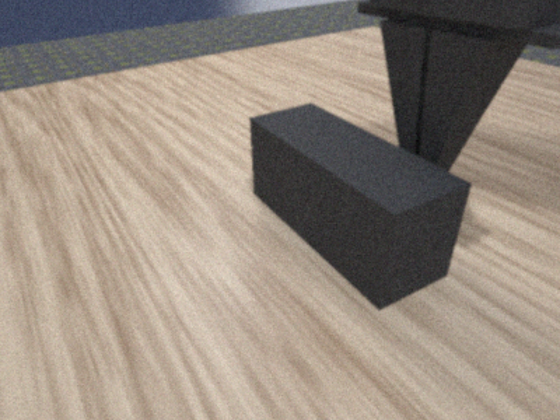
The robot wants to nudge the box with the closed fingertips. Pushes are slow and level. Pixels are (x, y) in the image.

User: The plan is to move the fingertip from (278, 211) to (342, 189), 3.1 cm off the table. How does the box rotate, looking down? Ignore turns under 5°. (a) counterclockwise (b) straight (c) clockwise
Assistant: b
